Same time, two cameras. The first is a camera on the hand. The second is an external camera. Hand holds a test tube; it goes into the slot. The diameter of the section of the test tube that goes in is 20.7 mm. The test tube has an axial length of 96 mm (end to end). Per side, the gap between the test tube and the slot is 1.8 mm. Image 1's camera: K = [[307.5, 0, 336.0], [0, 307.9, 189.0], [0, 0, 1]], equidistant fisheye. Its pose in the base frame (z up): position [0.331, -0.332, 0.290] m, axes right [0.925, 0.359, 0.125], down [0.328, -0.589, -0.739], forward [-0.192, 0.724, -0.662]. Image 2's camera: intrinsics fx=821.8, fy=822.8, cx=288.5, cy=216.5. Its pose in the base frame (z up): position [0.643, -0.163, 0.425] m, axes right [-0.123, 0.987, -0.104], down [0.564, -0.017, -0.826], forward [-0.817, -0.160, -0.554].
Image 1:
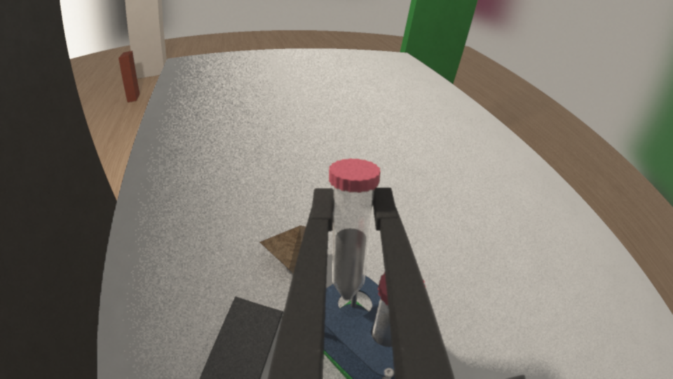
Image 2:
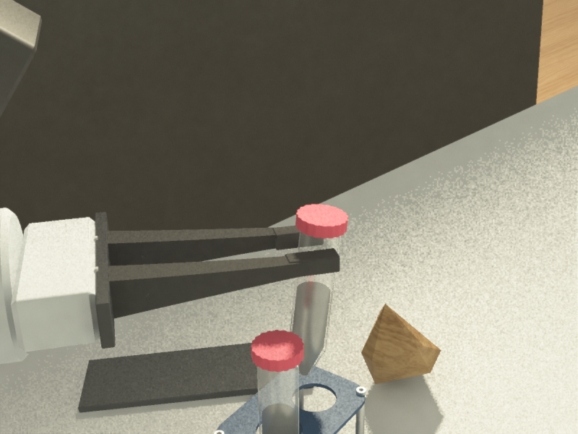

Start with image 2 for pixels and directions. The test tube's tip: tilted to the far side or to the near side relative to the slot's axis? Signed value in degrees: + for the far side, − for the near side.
-1
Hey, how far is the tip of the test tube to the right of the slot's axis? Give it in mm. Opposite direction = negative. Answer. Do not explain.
-6
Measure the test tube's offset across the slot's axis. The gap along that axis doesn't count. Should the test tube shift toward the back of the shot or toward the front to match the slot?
Toward the front
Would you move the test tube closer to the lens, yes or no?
Yes
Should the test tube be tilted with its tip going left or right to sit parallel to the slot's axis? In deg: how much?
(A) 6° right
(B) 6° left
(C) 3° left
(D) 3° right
A
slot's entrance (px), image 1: (355, 302)
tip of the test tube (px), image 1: (347, 298)
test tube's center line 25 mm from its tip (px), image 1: (348, 272)
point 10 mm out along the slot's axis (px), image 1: (356, 294)
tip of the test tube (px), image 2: (304, 374)
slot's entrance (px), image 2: (314, 397)
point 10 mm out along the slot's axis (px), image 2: (314, 382)
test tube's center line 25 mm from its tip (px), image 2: (308, 335)
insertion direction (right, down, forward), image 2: [0.01, 0.90, 0.44]
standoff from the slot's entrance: 12 mm
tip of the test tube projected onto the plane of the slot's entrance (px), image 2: (304, 391)
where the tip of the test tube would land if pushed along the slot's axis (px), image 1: (346, 307)
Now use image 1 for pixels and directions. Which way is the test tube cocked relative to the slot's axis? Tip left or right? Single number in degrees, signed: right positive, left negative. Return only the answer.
1
